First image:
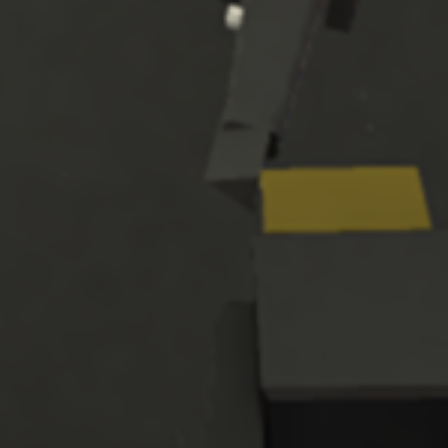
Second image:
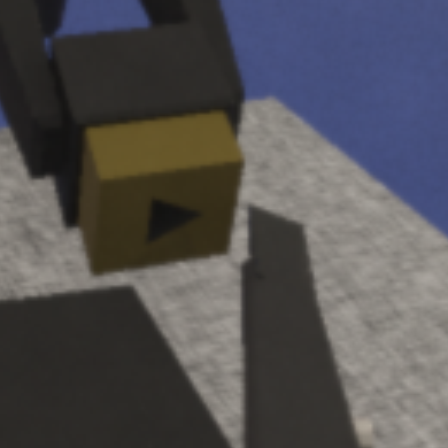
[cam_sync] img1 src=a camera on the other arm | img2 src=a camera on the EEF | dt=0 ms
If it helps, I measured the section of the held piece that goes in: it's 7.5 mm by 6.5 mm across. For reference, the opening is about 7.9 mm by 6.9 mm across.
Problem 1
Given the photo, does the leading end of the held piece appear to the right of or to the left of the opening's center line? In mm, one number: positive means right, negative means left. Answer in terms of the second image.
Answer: 10.6
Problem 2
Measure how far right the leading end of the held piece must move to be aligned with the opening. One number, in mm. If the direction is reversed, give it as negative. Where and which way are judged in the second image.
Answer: -10.6
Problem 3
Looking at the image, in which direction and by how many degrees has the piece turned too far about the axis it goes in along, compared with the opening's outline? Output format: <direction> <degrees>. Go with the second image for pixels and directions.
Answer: counterclockwise 7
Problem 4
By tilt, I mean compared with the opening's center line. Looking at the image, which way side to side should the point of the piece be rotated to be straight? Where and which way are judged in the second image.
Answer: Left
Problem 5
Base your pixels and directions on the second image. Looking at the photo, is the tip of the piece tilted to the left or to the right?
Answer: To the right.
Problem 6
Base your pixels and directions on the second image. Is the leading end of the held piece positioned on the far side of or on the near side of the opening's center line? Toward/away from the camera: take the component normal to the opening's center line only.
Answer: far side
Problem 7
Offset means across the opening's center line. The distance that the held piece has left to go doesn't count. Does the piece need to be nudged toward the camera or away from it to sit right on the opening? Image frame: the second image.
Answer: Toward it
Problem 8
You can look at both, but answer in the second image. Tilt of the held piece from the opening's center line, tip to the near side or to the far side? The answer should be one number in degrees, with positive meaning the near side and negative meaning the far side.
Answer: -7
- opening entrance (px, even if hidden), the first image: (337, 215)
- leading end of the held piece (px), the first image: (239, 190)
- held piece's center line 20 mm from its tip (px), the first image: (268, 60)
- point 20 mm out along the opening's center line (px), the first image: (317, 79)
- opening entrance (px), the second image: (167, 219)
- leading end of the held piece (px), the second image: (266, 225)
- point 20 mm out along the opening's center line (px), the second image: (220, 373)
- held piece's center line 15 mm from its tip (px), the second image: (283, 336)
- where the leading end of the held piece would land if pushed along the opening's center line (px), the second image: (257, 203)
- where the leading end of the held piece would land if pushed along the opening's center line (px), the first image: (240, 215)
